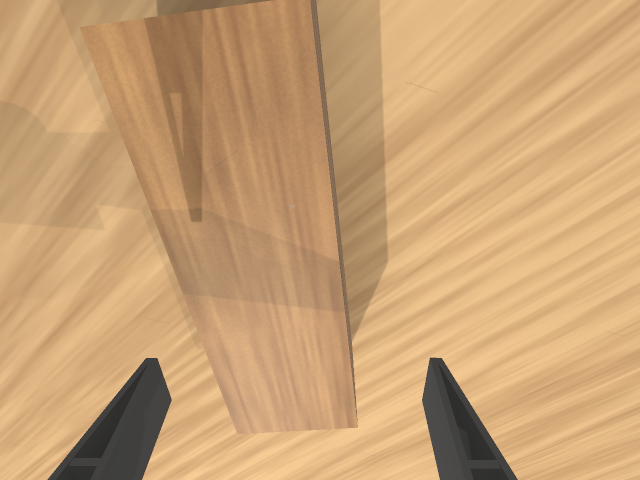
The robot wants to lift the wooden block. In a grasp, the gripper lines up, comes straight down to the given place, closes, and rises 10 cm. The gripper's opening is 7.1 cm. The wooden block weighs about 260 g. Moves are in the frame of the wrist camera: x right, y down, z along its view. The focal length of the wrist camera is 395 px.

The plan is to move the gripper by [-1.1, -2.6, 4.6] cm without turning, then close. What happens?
It's held firmly, and lifts cleanly.
